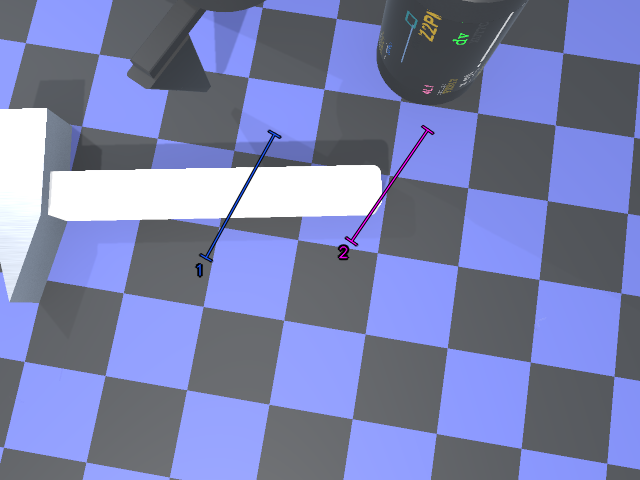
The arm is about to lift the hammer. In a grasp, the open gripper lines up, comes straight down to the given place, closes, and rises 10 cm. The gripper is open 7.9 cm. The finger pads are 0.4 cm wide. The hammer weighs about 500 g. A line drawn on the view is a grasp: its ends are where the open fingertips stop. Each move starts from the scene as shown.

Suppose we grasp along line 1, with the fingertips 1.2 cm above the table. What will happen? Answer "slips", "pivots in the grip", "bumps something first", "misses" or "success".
pivots in the grip

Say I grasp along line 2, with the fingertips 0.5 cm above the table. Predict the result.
A finger hits the bottle on the way in.
